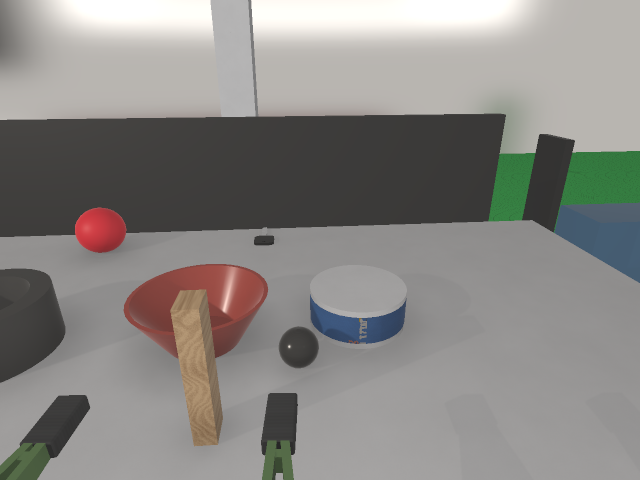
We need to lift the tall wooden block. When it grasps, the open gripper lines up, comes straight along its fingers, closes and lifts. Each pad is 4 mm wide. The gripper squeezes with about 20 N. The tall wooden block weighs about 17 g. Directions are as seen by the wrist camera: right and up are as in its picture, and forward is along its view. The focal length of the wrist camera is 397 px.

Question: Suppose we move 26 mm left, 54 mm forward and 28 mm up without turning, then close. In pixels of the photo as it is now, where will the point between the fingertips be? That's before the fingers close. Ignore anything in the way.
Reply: (165, 304)

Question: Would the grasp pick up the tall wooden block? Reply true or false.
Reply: false
